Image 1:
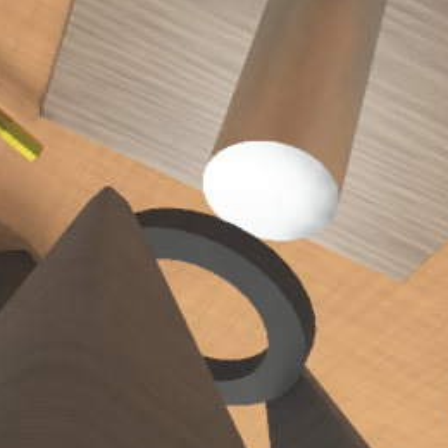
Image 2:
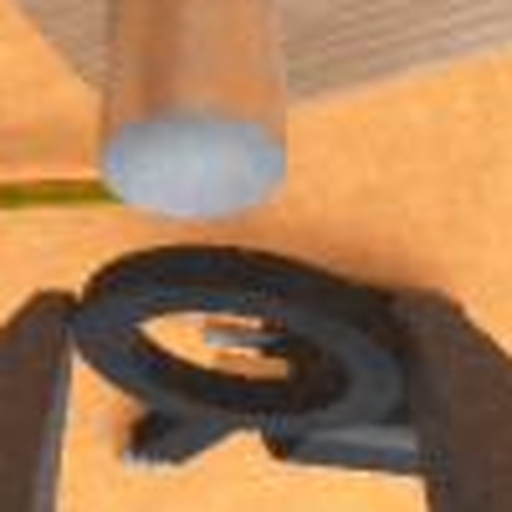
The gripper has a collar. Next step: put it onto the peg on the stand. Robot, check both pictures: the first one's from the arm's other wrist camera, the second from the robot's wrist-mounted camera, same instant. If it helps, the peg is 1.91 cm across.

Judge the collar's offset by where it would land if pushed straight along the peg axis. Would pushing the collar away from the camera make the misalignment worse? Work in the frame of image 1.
Yes
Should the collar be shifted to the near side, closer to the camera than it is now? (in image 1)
Yes
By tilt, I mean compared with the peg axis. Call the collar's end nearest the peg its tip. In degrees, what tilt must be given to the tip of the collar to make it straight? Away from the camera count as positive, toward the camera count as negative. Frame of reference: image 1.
-5°
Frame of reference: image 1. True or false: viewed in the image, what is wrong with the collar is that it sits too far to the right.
False
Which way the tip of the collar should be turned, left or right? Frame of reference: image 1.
It should be turned to the left.
